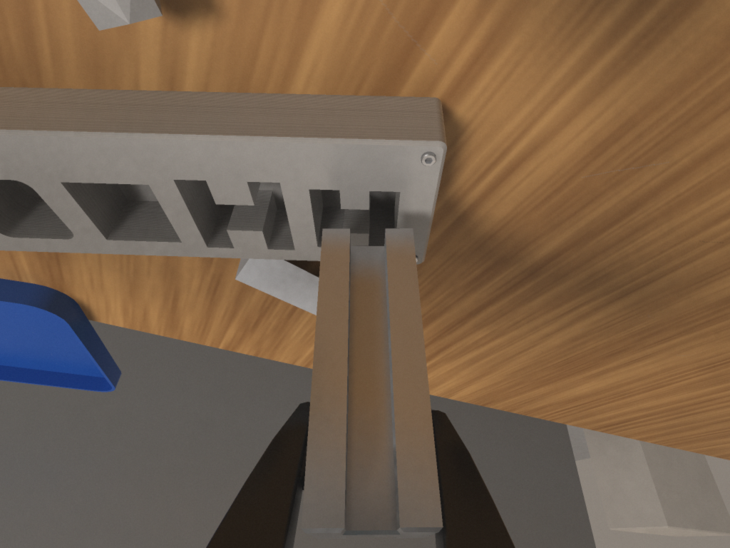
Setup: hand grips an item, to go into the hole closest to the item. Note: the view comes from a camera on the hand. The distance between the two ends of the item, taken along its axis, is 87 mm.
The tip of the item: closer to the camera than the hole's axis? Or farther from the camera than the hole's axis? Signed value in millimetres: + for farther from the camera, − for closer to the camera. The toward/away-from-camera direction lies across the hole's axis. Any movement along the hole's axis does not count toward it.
3
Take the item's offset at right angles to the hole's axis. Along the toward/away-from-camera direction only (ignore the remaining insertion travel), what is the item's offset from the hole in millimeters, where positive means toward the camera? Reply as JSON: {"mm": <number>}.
{"mm": -3}
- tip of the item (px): x=367, y=254
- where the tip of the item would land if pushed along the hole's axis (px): x=368, y=227
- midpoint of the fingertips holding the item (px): x=372, y=412
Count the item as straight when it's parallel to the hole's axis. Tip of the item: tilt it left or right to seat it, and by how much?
Right by 3°
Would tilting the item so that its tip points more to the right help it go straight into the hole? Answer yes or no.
yes
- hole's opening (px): x=355, y=221
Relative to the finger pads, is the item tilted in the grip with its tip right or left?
left
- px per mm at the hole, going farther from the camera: 1.8
